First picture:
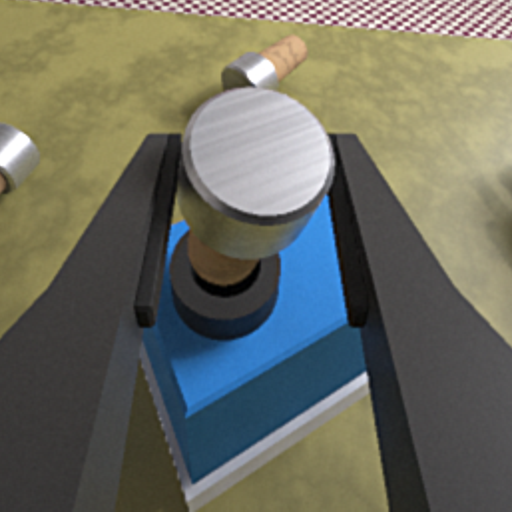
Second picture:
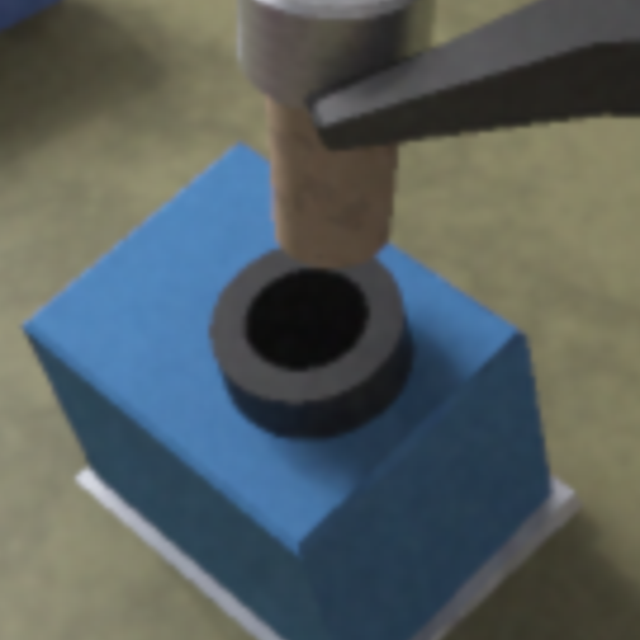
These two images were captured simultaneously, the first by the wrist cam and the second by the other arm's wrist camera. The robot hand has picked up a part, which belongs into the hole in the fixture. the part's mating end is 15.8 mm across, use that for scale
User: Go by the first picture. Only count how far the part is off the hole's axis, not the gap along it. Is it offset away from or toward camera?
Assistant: Toward
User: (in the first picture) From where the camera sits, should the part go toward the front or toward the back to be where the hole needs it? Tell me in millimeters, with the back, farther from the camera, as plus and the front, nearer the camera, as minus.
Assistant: +6.1 mm
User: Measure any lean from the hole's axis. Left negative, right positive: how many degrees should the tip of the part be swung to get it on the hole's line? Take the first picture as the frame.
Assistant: 8°
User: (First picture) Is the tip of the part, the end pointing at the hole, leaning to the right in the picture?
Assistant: No
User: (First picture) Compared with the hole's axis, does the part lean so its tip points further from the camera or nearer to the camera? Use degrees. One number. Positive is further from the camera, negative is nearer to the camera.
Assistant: 14
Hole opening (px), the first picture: (225,262)
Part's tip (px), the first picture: (223,246)
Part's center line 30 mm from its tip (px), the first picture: (250,175)
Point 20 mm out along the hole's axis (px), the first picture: (225,205)
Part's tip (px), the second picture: (332,230)
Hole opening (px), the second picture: (306,318)
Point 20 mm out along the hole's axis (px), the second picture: (276,220)
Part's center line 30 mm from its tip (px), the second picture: (336,24)
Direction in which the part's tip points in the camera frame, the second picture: [-0.02, 0.81, 0.58]
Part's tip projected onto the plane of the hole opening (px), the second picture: (352,304)
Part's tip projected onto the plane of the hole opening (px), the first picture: (223,288)
